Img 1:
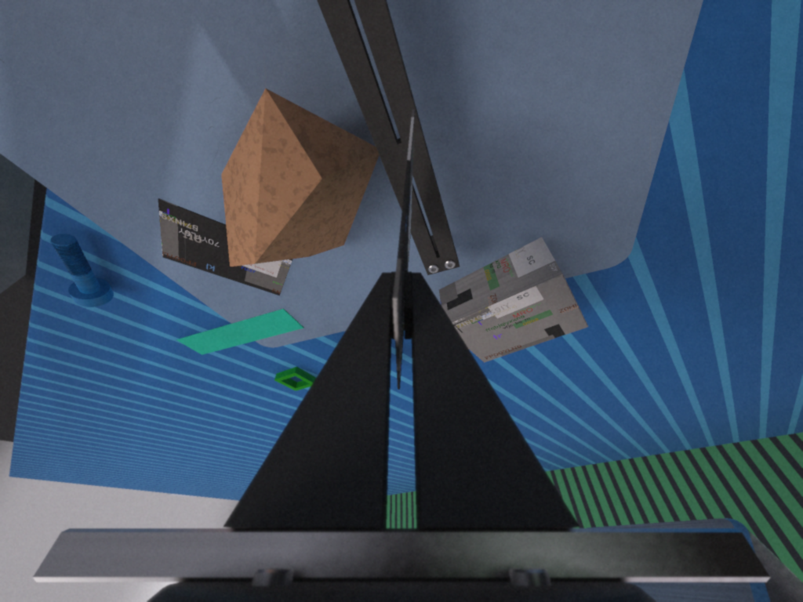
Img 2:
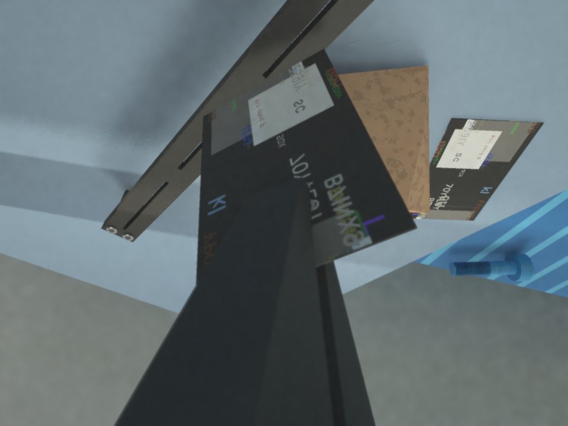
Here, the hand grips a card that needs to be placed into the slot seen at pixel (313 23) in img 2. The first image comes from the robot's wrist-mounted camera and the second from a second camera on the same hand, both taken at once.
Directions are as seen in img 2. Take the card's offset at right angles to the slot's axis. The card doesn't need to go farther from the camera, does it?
No, it doesn't.
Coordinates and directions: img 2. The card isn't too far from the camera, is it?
Yes, it is.
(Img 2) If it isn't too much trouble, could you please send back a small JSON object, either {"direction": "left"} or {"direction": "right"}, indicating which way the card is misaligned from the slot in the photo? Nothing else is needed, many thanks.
{"direction": "left"}
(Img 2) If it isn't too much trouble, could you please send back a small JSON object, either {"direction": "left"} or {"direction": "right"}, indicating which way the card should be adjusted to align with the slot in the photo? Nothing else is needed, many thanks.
{"direction": "right"}
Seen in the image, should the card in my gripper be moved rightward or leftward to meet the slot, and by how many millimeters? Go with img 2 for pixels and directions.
Rightward, 20.0 mm
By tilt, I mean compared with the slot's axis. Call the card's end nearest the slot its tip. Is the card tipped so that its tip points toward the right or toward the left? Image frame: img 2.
Its tip points toward the left.
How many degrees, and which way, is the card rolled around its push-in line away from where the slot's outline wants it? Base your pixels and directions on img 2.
20° clockwise.
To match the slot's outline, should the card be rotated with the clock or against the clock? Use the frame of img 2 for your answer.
against
